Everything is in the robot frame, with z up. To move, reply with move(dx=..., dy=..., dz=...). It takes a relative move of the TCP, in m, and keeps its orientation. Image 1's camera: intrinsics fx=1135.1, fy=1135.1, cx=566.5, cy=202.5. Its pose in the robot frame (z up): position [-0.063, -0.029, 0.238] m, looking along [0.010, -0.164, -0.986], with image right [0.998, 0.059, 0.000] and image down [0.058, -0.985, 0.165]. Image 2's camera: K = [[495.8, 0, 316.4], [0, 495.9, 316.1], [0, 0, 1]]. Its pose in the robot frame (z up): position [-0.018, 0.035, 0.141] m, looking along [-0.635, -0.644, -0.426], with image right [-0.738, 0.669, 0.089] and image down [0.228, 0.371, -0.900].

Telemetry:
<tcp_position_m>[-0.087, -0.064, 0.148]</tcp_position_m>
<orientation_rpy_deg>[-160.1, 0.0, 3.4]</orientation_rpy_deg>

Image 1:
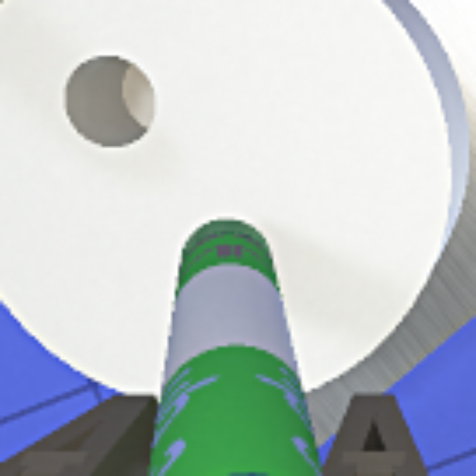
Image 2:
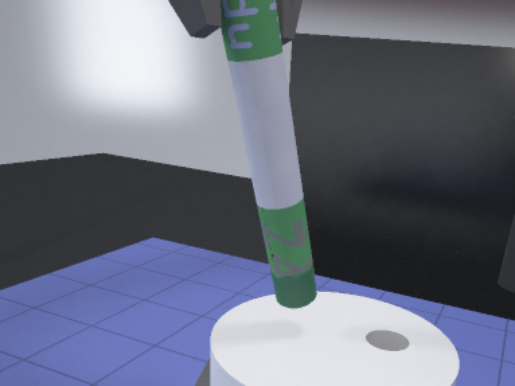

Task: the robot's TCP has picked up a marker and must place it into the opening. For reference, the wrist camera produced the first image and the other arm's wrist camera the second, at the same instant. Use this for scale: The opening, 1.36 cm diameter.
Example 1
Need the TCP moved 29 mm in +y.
move(dx=0.000, dy=0.029, dz=0.000)
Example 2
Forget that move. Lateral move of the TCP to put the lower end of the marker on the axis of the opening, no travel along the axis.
move(dx=-0.021, dy=0.020, dz=0.000)
